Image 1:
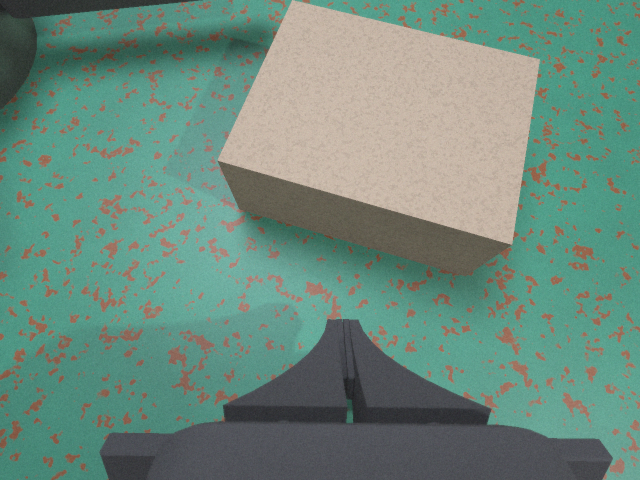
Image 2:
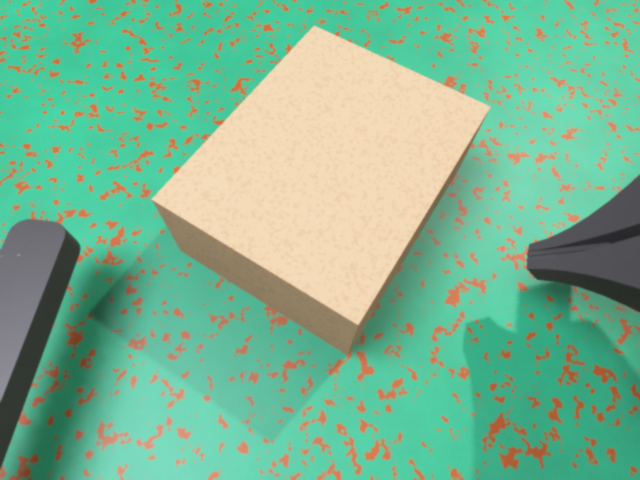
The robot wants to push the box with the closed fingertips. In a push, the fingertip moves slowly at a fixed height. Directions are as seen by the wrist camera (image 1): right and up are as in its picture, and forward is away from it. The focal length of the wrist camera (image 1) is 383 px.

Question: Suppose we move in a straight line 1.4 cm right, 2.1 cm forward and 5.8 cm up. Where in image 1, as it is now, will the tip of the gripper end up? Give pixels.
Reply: (371, 187)

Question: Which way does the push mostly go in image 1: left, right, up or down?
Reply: up

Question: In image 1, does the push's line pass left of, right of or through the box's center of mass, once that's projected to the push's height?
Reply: Through it

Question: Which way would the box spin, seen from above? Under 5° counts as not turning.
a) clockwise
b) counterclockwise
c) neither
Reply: c

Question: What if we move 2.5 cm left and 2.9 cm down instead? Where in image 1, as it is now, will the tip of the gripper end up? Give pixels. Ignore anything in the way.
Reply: (279, 403)

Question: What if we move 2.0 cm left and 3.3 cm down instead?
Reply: (289, 413)

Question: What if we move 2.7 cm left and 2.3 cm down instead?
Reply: (273, 388)
